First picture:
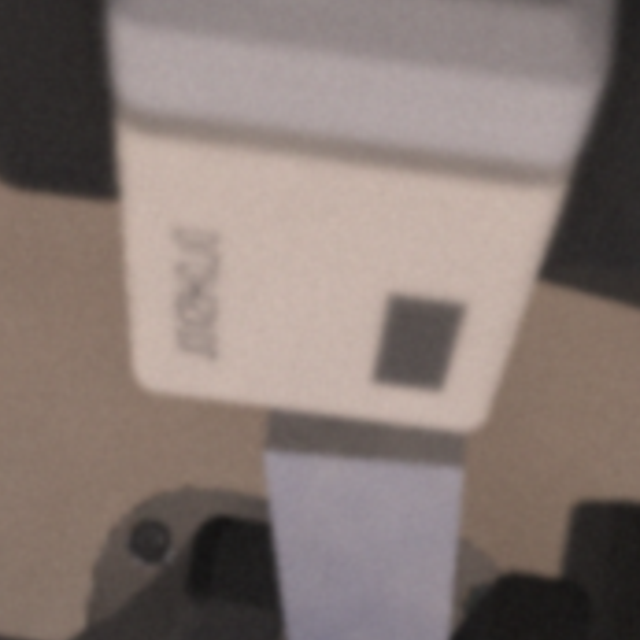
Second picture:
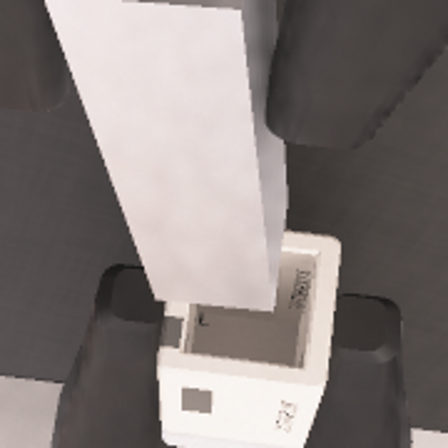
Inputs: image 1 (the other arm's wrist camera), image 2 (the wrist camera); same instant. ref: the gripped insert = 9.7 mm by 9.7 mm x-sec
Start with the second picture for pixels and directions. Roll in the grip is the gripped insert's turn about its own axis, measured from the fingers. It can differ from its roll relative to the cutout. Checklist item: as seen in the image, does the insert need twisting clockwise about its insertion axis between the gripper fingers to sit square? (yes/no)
No
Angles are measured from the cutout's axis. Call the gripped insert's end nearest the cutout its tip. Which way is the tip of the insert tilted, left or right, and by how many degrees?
Right, 6 degrees
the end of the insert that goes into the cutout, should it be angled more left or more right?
left
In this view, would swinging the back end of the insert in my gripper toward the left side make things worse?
Yes
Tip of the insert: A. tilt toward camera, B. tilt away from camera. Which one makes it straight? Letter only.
A
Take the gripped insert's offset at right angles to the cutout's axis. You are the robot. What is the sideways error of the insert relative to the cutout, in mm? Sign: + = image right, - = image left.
-2.9 mm
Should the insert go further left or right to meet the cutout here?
right
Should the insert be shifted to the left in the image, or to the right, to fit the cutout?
It should be shifted to the right.
